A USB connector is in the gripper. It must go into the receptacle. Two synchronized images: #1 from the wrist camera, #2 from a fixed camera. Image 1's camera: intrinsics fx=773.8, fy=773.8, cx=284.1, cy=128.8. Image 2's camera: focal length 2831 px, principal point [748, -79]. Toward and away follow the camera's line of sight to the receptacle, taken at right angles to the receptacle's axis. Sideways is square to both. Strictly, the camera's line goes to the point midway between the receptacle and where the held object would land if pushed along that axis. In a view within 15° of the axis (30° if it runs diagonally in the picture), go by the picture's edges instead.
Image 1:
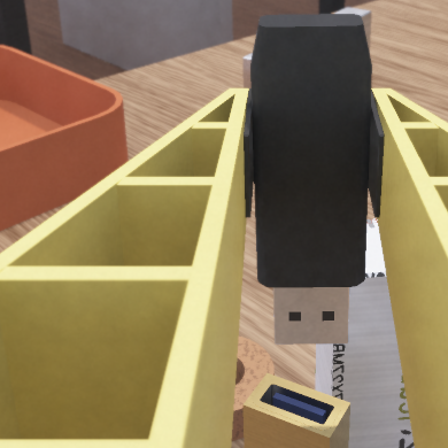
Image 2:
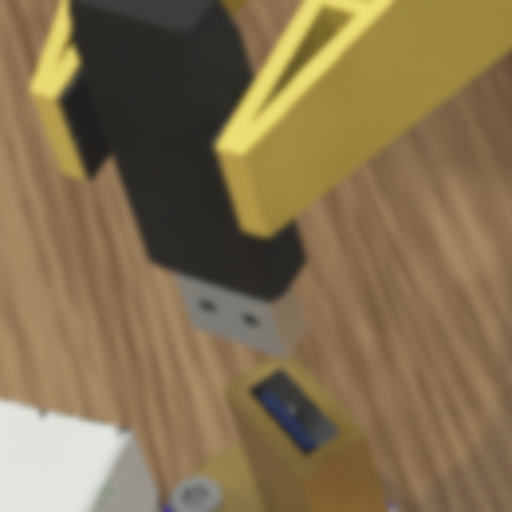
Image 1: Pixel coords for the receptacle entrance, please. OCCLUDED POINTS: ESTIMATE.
[296, 403]
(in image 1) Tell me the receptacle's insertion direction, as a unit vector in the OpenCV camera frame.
[0.00, 0.91, 0.41]
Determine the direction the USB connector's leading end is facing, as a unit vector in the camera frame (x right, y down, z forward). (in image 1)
[0.01, 0.92, 0.40]
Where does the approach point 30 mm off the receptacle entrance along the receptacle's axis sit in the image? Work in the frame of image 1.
[298, 255]
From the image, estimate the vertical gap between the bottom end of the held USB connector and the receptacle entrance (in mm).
14 mm
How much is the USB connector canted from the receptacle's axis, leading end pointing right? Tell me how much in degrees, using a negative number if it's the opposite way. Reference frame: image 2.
0
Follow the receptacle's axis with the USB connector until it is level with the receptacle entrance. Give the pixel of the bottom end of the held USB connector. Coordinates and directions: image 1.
[309, 403]
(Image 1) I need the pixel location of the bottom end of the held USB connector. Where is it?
[310, 336]
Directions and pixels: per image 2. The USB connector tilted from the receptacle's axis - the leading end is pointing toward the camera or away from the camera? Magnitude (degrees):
Away, 1°
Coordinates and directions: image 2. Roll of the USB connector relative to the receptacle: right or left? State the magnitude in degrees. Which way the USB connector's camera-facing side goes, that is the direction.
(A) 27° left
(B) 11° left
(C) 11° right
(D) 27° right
D
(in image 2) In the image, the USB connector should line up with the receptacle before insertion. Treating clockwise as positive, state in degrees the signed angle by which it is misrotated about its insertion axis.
-27°
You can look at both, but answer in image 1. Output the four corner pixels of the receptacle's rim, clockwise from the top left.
[271, 383], [335, 406], [323, 425], [258, 400]
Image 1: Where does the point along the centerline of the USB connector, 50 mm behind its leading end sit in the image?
[310, 43]
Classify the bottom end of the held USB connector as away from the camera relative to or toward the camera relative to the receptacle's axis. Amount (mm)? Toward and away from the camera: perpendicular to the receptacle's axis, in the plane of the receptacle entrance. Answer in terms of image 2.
Away, 1 mm
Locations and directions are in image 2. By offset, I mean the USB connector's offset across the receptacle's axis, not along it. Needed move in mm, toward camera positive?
1 mm
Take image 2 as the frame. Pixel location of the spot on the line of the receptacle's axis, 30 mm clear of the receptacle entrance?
[239, 241]
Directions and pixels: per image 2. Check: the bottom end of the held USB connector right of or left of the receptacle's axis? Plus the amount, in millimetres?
Left, 2 mm
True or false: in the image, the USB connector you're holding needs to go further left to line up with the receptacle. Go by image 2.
False
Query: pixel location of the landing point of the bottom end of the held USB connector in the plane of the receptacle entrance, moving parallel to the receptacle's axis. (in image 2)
[275, 406]
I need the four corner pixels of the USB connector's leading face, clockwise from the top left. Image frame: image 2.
[213, 297], [308, 328], [287, 361], [191, 328]
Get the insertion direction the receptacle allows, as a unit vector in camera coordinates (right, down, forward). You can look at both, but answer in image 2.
[0.08, 0.71, 0.70]
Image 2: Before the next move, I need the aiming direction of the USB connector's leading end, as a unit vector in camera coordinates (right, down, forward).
[0.07, 0.70, 0.71]
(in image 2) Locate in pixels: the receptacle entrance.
[293, 411]
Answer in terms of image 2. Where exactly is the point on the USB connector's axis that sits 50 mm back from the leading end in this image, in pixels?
[149, 15]
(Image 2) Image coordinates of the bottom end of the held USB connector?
[250, 328]
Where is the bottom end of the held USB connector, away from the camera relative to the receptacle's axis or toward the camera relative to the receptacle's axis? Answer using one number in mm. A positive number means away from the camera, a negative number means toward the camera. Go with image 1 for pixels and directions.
0
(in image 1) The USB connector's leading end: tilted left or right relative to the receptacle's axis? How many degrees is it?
Right, 1°
